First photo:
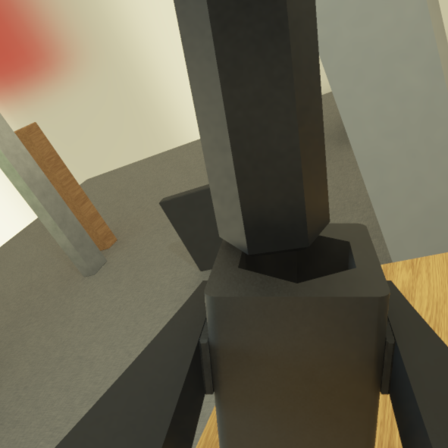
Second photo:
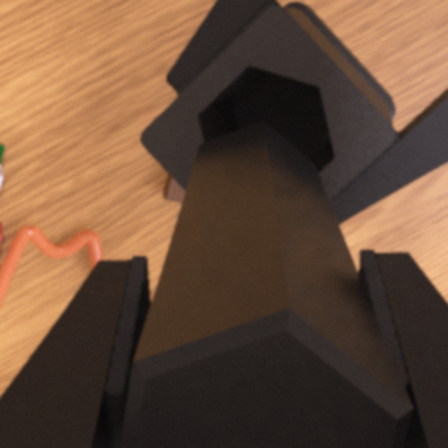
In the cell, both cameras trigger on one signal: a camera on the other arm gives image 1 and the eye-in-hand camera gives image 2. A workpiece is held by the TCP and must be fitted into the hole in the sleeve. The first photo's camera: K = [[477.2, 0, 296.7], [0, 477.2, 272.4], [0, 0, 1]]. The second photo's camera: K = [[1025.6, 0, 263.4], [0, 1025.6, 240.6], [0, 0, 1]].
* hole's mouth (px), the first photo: (297, 253)
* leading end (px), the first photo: (275, 234)
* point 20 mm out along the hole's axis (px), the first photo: (297, 156)
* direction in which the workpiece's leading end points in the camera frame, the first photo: [0.09, 0.86, 0.50]
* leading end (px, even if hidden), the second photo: (251, 185)
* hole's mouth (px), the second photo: (266, 136)
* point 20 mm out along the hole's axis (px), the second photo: (254, 150)
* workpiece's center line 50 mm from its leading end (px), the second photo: (253, 251)
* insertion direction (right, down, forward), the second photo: [0.10, -0.21, 0.97]
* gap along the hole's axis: 1.3 mm
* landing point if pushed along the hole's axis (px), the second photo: (252, 184)
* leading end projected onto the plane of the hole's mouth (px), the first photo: (275, 239)
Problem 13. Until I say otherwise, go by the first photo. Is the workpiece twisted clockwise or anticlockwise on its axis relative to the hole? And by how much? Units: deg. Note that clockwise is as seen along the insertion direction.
clockwise, 24°
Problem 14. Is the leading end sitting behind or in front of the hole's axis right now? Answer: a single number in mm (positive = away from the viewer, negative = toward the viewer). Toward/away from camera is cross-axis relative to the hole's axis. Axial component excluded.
8.1
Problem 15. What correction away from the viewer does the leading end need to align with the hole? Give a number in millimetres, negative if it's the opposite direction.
-8.1
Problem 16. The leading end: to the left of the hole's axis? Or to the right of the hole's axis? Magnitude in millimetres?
left, 4.5 mm
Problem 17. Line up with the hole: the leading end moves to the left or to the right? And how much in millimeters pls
right, 4.5 mm
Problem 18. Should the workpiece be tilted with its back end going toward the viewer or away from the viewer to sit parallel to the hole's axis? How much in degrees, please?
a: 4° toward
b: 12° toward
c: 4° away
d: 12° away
c
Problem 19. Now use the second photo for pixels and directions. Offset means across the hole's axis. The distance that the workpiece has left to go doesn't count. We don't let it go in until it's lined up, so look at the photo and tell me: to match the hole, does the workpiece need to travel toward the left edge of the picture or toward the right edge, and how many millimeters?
Toward the right edge, 2.6 mm
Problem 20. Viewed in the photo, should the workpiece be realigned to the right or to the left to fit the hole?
Right
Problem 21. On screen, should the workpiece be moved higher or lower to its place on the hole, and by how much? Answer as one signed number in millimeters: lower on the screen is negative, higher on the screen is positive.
+9.0 mm
